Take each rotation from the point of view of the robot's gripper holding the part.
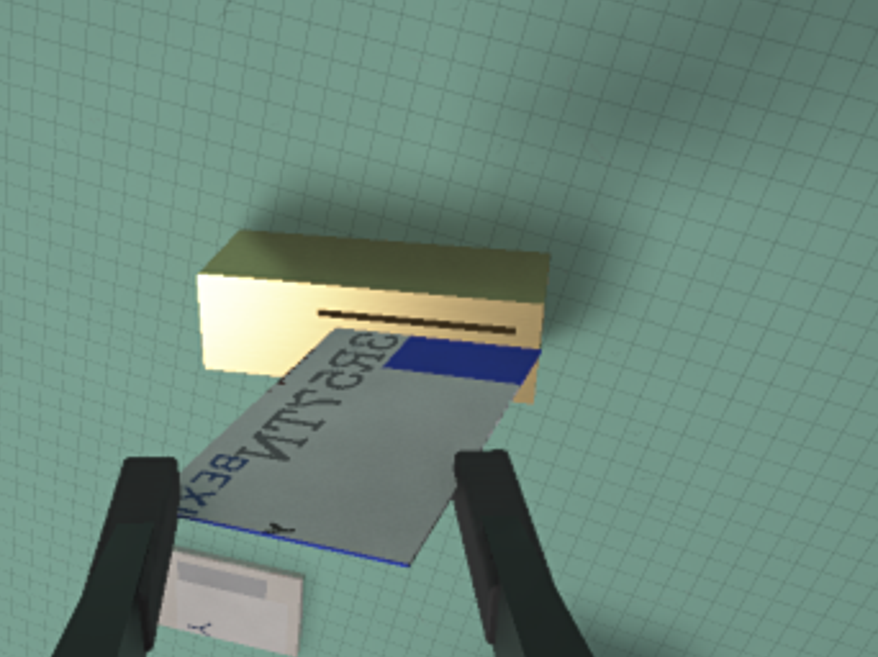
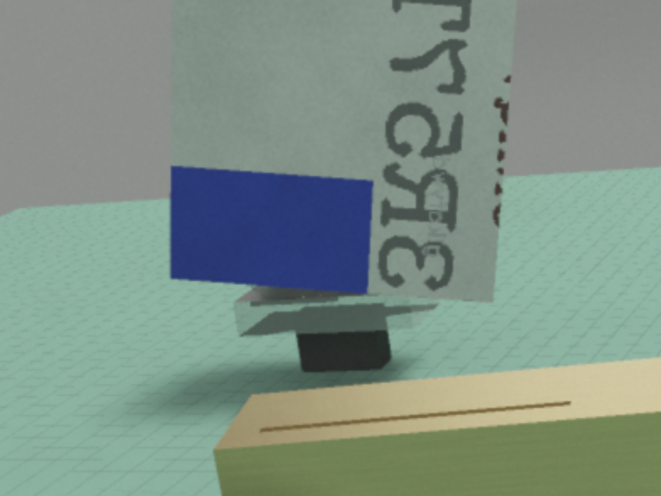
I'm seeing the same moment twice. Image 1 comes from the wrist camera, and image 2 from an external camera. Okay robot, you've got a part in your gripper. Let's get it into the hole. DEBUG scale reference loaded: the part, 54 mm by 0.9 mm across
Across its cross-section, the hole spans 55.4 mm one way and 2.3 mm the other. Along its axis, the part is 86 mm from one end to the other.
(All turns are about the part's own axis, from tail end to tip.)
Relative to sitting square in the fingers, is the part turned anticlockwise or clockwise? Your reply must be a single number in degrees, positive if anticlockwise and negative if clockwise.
+5.2
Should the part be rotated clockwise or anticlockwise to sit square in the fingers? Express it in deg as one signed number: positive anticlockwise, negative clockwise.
-5.2
